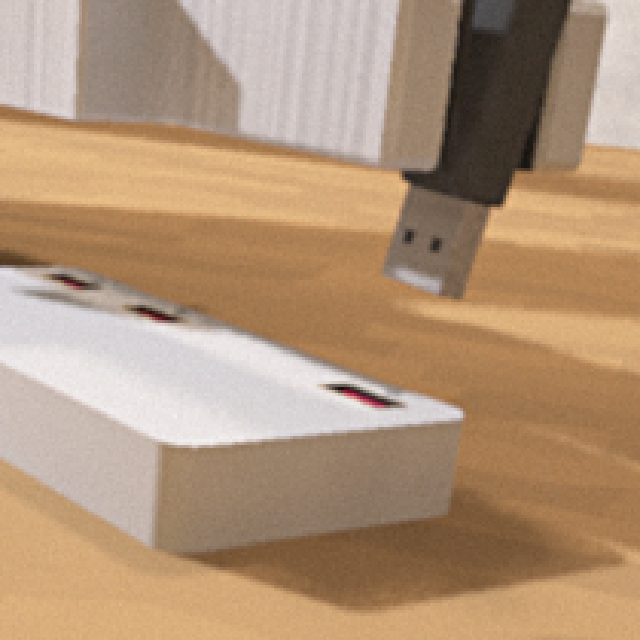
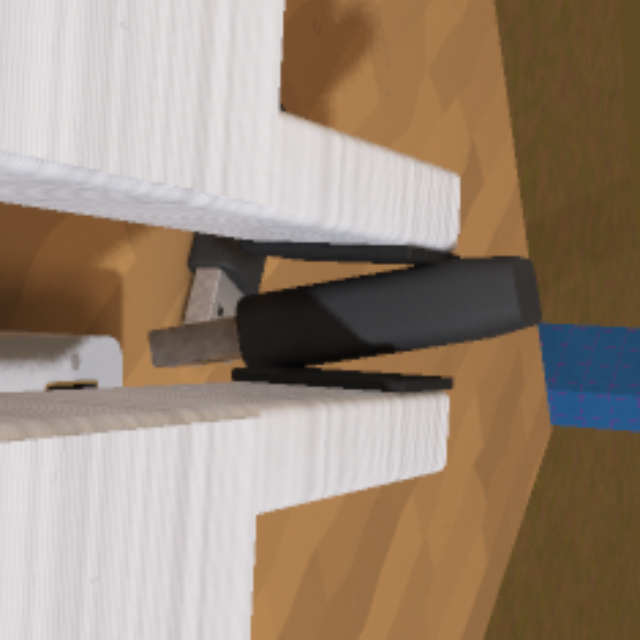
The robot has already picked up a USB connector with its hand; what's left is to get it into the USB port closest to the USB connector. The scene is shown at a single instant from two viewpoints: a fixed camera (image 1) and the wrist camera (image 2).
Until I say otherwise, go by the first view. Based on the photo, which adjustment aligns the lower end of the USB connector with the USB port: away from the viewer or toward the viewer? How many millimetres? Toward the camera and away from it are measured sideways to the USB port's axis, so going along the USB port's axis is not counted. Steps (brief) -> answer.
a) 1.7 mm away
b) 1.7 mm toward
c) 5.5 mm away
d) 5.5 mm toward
The first view: tip at (420, 287), USB port at (362, 395)
The second view: tip at (170, 349), USB port at (71, 404)
Let g be the gap along the axis, d the offset away from the first view's camera, and s the offset to the right in the first view
s ≈ 5.6 mm
In the first view it looks 14.7 mm out along the axis: 0.97 g + 0.23 d = 14.7
In the second view it looks -7.8 mm across the axis (down is positive): -0.61 d - 0.79 s = -7.8
Solving: g = 13.8 mm, d = 5.5 mm
Answer: d
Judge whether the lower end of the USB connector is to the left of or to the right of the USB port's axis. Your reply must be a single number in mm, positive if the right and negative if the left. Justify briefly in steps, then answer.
Tip at (420, 287), USB port at (362, 395)
Gap along the axis ≈ 13.9 mm
Pushed straight in, it lands at (405, 391)
Its miss has a component of 41.9 px to the right
Scale that way ≈ 7.43 px/mm
Offset = 41.9 / 7.43 = 5.6 mm
Answer: +5.6
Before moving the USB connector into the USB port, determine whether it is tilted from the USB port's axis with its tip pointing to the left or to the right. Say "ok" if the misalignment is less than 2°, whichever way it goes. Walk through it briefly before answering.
Tip at (420, 287)
30 mm back along its center line: (497, 48)
If it were straight, that would be at (457, 38)
The difference has a component of 41.7 px to the right
At about 8.09 px/mm, that's 41.7 / 8.09 = 5.2 mm
Its back end leans asin(5.2 / 30) = 10° that way, so its tip points to the left
Answer: Left
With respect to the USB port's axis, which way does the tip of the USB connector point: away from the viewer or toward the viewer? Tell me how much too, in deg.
7° toward
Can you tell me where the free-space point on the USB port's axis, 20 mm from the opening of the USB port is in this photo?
(383, 240)
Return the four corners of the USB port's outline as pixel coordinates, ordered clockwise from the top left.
(318, 385), (347, 383), (406, 406), (378, 409)
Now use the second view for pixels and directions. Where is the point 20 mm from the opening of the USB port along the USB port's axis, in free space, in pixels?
(212, 415)
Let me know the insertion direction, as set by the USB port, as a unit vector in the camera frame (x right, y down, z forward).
[-0.92, -0.05, 0.38]
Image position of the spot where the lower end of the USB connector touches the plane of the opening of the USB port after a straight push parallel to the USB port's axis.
(73, 343)
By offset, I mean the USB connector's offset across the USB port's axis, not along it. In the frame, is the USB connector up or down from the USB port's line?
It's up from the line in the frame.
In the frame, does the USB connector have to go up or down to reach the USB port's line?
It has to go down in the frame.
